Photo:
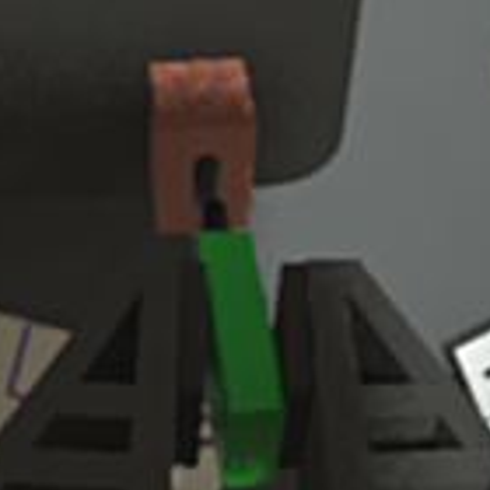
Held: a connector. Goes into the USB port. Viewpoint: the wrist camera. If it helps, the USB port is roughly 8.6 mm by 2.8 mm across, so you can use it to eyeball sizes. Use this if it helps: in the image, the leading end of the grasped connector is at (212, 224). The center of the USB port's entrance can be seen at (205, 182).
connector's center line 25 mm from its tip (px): (247, 423)
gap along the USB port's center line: 6.2 mm
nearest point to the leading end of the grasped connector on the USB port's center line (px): (212, 223)
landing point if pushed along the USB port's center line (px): (205, 182)

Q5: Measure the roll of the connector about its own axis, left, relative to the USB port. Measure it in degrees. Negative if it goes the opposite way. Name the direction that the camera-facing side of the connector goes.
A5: 0.0

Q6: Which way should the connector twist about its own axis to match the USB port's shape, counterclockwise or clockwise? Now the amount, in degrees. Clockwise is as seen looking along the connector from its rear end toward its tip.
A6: 0.0°

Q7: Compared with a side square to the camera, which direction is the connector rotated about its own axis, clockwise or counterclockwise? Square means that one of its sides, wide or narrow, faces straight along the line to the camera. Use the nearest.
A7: clockwise
